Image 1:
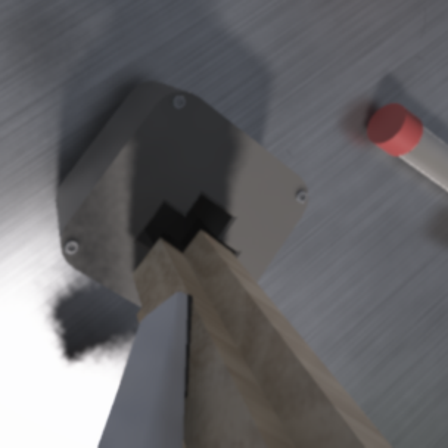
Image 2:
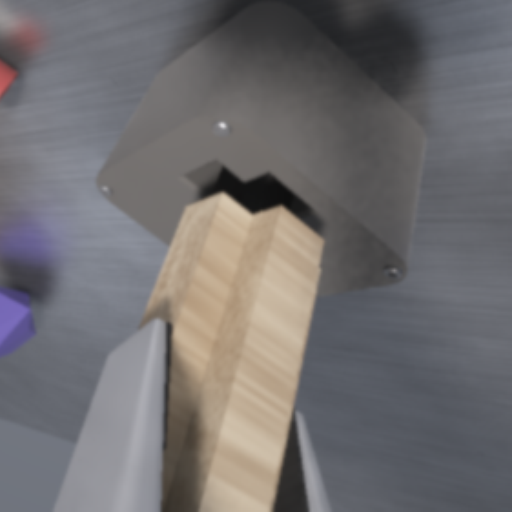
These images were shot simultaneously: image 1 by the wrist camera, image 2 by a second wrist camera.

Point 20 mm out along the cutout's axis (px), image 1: (209, 274)
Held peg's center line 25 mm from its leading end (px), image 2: (223, 340)
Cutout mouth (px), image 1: (189, 247)
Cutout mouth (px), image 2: (246, 209)
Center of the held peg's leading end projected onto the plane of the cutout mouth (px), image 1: (176, 267)
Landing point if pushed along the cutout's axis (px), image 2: (266, 201)
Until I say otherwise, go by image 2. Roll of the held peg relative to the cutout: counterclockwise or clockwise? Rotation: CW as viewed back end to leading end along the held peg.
Clockwise
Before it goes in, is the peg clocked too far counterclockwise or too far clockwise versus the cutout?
clockwise
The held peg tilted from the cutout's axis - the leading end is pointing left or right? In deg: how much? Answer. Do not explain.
Left, 2 degrees
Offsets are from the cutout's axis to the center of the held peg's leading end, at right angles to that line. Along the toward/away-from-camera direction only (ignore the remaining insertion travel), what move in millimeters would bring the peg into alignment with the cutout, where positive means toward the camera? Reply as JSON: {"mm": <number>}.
{"mm": -7.1}
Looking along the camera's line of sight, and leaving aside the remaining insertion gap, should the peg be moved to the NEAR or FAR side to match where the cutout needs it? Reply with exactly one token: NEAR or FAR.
FAR
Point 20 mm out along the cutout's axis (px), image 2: (221, 278)
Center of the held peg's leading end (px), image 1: (185, 283)
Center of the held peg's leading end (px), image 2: (253, 237)
